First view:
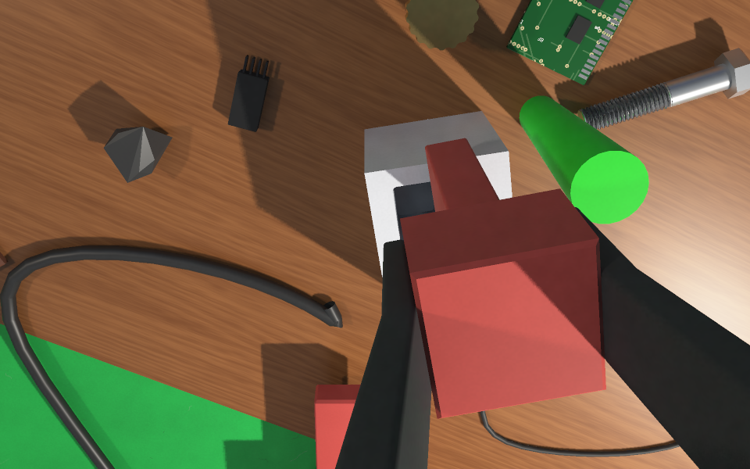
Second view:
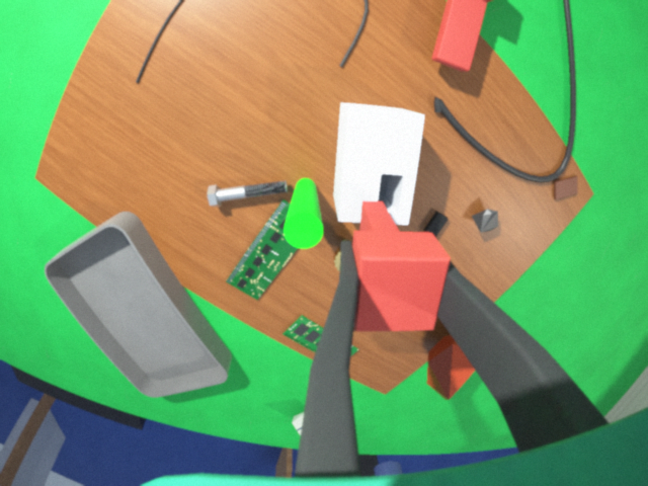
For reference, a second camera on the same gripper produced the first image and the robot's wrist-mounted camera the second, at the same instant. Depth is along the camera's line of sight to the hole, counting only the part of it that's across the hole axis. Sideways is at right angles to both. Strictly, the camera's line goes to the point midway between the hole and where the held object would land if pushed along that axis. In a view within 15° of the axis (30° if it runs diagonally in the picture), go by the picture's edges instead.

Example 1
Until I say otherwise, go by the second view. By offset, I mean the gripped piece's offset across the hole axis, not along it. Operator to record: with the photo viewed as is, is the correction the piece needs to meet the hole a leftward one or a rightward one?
Rightward
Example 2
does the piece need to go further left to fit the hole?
no
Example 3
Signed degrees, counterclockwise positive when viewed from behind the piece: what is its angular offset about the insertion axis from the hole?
+2
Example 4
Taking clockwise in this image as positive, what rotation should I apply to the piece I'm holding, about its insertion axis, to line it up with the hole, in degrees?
+2°
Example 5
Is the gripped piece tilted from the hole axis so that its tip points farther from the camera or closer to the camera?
farther
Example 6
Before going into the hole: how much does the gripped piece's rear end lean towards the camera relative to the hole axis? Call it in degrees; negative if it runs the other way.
2
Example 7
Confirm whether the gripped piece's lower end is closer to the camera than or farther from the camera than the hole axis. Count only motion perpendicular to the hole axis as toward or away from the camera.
farther
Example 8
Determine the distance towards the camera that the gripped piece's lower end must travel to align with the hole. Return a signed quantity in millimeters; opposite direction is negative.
6.5
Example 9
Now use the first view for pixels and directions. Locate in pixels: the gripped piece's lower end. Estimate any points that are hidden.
(450,178)
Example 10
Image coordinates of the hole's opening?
(419,222)
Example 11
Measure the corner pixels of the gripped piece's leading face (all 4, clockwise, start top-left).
(427,146), (463,140), (472,209), (438,215)
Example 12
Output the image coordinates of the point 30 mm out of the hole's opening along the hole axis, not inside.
(427,262)
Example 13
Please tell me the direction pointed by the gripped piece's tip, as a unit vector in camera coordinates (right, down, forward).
[-0.04, -0.43, 0.90]
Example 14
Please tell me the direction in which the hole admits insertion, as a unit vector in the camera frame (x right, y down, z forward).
[-0.02, -0.41, 0.91]
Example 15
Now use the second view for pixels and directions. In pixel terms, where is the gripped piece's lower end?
(370,219)
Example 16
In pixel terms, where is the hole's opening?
(389,195)
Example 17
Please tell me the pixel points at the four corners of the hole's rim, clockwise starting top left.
(381,173), (403,175), (397,215), (376,214)
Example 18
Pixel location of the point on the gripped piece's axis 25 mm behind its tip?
(377,235)
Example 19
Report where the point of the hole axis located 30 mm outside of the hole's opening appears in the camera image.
(401,211)
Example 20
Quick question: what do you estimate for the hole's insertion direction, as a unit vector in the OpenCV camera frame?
[-0.06, -0.45, 0.89]
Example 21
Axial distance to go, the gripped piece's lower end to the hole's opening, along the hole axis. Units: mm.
5.3 mm
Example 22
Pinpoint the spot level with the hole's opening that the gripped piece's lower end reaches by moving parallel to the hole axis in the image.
(369,216)
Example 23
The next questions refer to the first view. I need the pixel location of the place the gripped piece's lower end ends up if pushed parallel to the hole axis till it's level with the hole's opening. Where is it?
(448,173)
